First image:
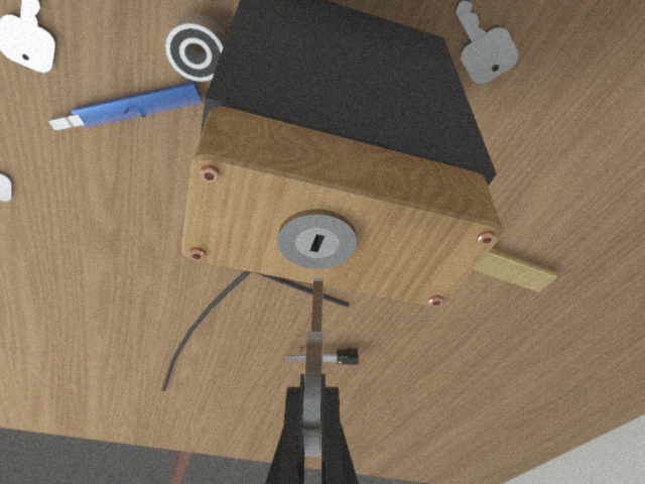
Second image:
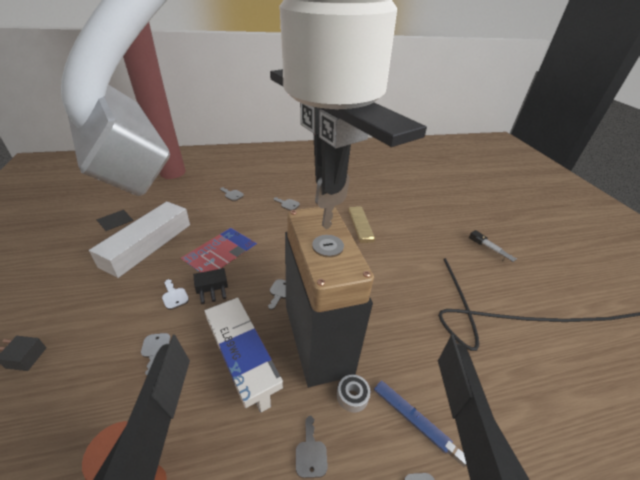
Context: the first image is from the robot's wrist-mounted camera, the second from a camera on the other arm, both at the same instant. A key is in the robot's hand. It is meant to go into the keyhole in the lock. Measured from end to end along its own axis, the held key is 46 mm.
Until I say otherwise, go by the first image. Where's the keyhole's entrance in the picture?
[317, 243]
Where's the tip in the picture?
[318, 280]
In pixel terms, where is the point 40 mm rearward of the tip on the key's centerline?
[313, 421]
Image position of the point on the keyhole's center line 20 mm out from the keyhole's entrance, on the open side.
[315, 294]
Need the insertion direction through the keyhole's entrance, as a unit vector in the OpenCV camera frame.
[0.01, -0.73, 0.69]
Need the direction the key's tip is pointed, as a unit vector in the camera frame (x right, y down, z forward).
[0.03, -0.76, 0.64]
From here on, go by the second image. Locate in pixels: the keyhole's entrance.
[328, 244]
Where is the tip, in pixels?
[326, 228]
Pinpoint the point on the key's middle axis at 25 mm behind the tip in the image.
[330, 200]
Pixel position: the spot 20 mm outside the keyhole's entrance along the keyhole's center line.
[330, 224]
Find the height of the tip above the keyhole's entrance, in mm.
17.0 mm
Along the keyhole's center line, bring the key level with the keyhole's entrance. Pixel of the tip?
[324, 245]
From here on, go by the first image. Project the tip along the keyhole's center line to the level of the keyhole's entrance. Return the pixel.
[319, 237]
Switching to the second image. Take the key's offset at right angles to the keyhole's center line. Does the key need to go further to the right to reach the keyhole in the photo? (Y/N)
Y
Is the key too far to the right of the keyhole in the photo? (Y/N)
N
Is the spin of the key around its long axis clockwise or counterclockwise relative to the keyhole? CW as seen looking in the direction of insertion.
Counterclockwise
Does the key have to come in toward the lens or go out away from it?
out
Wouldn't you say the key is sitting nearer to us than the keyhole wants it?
Yes
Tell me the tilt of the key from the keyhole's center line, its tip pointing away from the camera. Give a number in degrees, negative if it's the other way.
-1
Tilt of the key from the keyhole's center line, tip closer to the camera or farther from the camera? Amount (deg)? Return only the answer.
Closer, 1°
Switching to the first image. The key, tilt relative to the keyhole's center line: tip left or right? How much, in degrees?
Right, 1°
